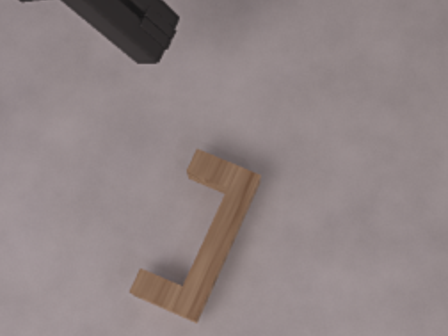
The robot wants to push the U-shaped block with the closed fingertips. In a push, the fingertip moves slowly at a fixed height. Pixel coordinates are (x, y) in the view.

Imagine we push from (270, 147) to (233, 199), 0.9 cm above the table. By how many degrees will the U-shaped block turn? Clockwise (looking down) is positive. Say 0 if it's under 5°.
0
